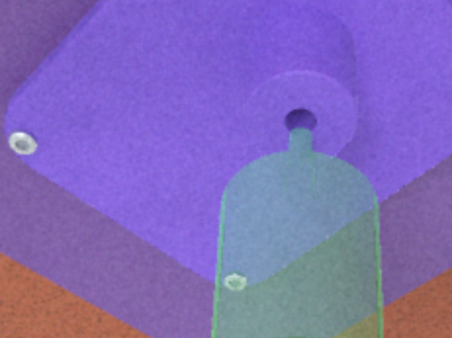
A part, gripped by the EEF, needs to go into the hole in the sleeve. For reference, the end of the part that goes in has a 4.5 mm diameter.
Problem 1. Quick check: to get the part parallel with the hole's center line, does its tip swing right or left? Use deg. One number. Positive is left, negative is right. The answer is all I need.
+1
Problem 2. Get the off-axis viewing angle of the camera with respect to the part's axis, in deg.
41
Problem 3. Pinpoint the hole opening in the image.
[300, 121]
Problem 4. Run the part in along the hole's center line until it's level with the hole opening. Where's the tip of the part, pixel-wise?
[300, 127]
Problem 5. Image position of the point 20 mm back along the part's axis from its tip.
[299, 229]
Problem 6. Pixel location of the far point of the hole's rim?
[300, 134]
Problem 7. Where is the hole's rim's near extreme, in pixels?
[300, 108]
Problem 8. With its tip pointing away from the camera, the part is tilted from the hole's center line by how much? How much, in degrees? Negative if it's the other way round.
-1
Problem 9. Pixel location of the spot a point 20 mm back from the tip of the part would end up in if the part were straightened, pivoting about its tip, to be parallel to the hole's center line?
[301, 227]
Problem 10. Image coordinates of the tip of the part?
[300, 136]
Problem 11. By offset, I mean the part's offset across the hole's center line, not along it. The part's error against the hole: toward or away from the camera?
Away
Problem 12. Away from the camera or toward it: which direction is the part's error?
Away from the camera.
